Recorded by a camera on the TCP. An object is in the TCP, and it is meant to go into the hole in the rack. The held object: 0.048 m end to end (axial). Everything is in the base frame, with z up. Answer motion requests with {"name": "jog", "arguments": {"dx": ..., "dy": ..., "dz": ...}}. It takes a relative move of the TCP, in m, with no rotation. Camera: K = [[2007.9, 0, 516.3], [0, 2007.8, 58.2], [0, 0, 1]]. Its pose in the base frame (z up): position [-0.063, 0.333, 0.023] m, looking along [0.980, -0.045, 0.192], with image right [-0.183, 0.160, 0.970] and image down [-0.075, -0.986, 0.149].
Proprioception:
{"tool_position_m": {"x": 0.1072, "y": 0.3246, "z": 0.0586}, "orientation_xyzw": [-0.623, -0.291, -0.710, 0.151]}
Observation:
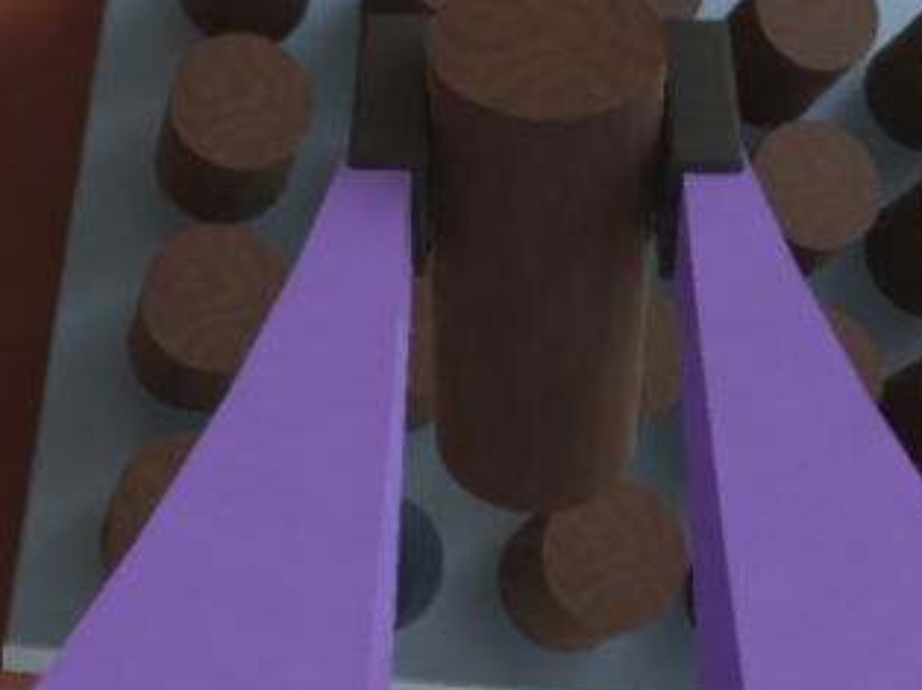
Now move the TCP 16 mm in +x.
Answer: {"name": "jog", "arguments": {"dx": 0.0160, "dy": 0.0000, "dz": 0.0000}}
